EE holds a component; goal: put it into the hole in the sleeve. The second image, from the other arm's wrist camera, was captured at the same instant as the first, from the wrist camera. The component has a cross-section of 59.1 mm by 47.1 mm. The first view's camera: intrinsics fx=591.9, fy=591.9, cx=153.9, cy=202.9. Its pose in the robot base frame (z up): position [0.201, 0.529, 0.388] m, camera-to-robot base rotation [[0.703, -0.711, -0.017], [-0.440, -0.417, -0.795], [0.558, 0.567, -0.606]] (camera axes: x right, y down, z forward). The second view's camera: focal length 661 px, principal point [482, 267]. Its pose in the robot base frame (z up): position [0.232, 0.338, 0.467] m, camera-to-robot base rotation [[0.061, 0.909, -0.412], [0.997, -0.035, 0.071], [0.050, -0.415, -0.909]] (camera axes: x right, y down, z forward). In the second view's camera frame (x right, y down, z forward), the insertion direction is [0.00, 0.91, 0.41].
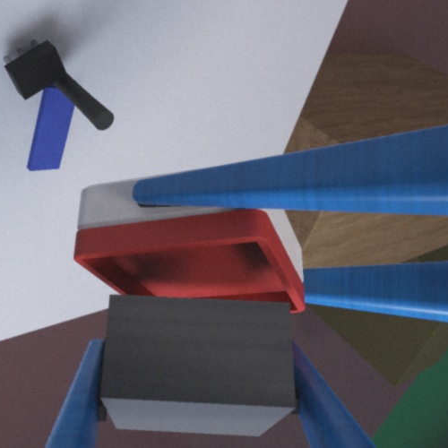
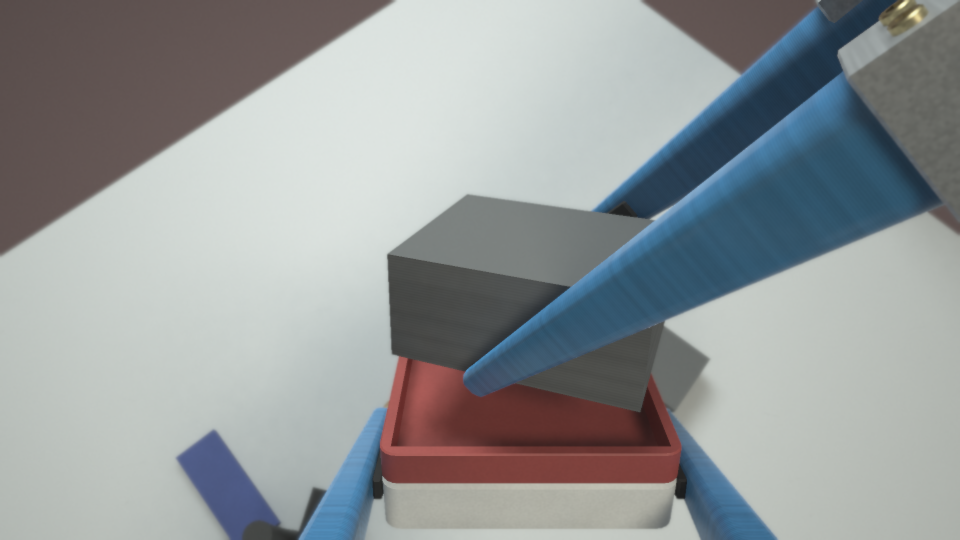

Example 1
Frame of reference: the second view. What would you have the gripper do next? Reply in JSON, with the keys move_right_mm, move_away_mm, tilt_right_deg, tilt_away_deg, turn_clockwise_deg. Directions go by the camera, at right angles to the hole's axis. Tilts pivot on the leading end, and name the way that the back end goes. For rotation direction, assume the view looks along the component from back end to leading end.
{"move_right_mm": -3.1, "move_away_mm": -0.8, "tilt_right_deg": -1, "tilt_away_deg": 0, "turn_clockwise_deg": -21}

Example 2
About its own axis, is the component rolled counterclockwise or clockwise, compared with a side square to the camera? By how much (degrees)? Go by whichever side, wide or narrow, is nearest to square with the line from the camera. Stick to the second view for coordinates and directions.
15° clockwise
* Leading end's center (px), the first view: [193, 329]
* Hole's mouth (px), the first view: [199, 287]
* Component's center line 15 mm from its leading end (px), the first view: [192, 379]
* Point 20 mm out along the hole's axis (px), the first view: [198, 349]
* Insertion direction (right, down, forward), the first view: [0.05, -0.89, 0.45]
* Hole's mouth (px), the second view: [524, 381]
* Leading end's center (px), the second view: [537, 333]
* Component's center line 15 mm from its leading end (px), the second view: [541, 280]
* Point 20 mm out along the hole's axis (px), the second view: [526, 314]
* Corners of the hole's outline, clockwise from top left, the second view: [412, 332], [625, 332], [671, 446], [390, 446]
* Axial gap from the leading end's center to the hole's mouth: 14.4 mm
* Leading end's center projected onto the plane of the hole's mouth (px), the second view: [536, 380]
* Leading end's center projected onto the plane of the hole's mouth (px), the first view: [194, 284]
